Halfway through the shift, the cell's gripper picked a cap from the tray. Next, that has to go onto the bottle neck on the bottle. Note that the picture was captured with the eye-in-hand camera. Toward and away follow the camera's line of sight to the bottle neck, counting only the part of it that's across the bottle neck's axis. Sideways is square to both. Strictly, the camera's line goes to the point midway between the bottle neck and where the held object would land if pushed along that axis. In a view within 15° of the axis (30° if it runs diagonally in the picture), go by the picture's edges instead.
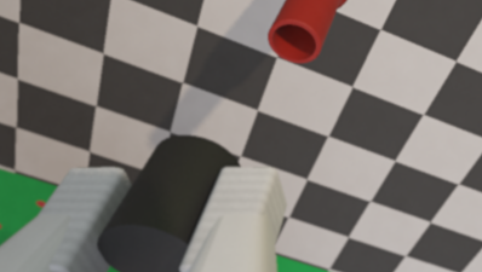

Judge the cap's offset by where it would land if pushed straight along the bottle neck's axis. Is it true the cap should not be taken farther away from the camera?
Yes
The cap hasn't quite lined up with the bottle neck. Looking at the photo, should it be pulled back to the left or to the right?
It should be pulled back to the right.
